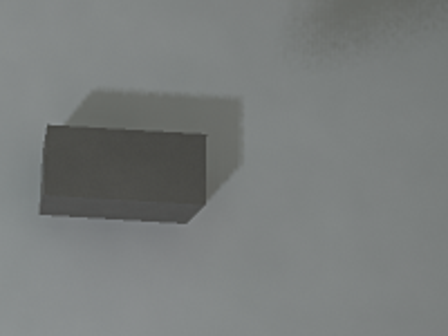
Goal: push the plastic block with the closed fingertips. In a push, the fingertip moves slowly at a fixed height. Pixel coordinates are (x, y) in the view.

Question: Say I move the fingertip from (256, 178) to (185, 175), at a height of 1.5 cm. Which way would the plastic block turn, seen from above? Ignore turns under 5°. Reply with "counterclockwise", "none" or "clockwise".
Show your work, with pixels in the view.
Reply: In the view, it goes mostly left.
The center of mass is at (119, 176).
The push's line passes through the center of mass.
Pushing left, through the center of mass, slides it with almost no turn.
Answer: none
